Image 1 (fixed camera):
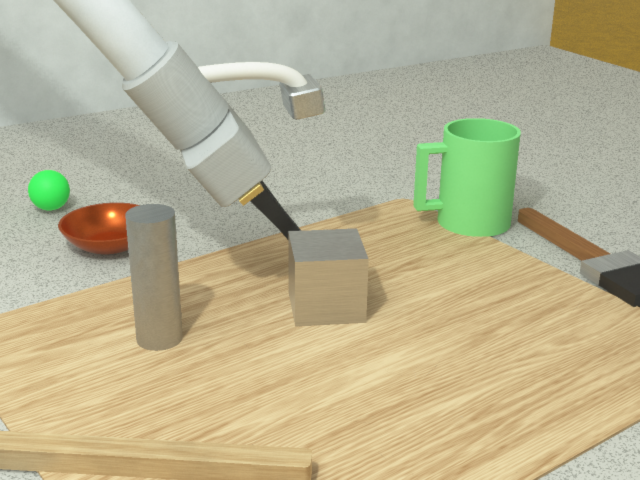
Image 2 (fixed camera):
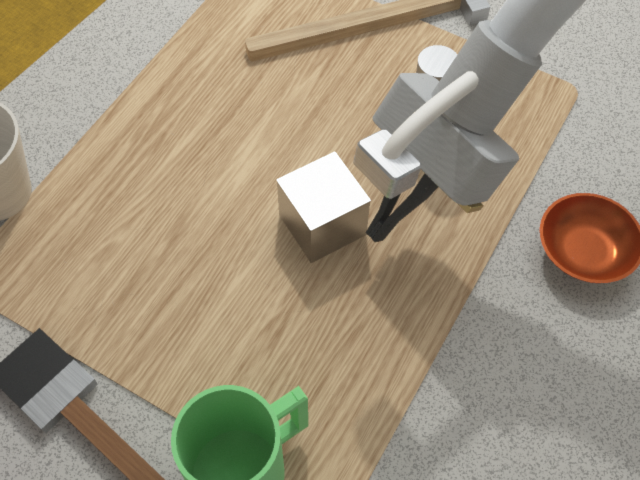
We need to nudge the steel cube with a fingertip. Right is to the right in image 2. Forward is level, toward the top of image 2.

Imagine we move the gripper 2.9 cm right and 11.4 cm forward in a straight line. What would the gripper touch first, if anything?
The steel cylinder
